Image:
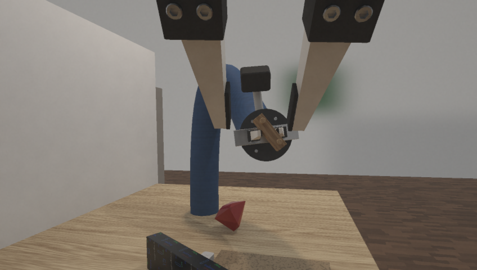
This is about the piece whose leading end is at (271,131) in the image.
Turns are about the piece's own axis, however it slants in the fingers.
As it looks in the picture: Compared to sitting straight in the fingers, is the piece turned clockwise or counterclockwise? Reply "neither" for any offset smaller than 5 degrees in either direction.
Counterclockwise
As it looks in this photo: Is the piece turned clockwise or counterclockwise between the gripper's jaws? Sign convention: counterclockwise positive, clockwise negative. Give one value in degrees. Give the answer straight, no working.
31.8
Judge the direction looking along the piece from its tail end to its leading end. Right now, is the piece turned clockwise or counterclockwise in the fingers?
Clockwise
